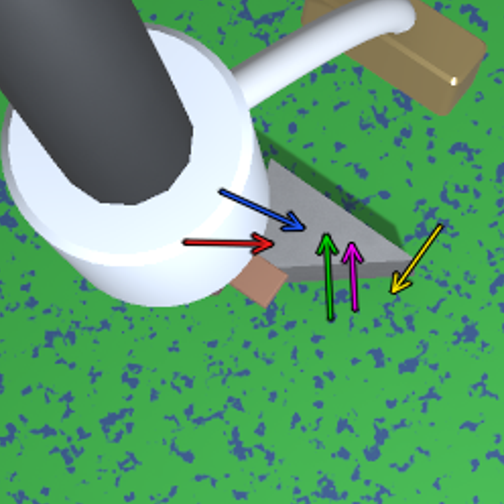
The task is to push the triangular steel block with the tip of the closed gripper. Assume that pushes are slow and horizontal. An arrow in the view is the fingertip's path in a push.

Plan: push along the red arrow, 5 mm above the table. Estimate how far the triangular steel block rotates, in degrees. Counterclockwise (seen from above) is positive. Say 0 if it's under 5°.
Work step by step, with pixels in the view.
The push goes from (185, 242) to (270, 244).
In the view, it goes mostly right.
The center of mass is at (309, 238). Projected to the push's height, it's at (310, 244).
The push's line passes through the center of mass.
Pushing right, through the center of mass, slides it with almost no turn.
Answer: 0
